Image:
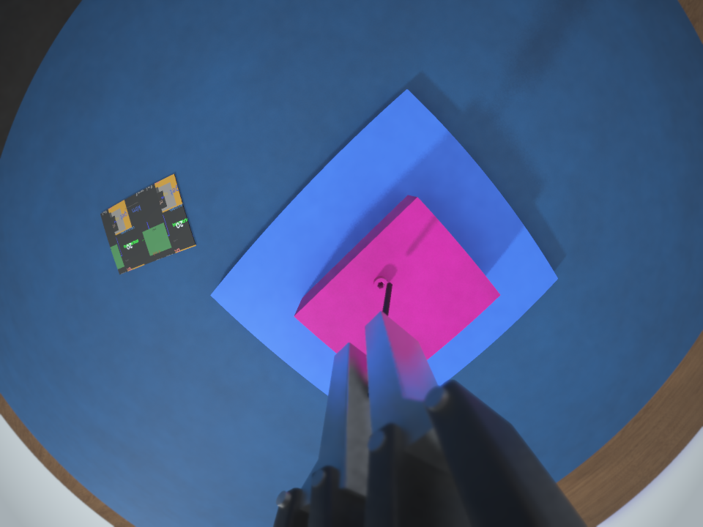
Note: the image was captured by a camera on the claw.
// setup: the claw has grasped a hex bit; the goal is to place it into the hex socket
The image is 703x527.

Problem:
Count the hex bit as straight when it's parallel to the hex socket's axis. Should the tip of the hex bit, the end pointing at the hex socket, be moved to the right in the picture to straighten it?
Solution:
No

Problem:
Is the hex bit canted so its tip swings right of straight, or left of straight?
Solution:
Right

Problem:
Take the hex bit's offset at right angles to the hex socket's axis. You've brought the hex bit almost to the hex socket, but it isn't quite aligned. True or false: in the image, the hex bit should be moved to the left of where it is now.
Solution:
True

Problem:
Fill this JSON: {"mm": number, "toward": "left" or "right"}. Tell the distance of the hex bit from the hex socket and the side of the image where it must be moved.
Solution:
{"mm": 4.2, "toward": "left"}

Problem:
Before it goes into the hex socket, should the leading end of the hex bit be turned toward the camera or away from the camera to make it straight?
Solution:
away
